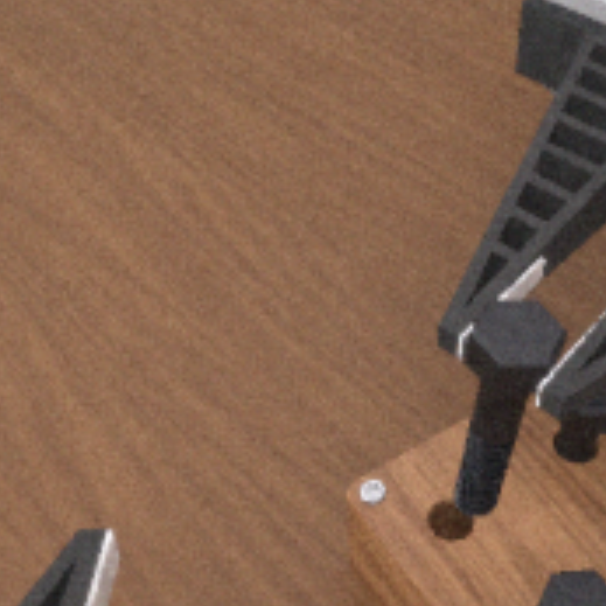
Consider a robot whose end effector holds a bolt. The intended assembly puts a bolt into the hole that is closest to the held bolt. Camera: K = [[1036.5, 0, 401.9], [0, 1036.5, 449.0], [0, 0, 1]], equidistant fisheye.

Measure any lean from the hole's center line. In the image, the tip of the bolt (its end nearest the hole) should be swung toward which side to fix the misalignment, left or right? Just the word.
right
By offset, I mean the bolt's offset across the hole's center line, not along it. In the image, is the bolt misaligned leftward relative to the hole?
No
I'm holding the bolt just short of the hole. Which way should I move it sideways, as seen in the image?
Left.
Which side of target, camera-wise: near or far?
Near.
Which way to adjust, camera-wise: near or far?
Far.
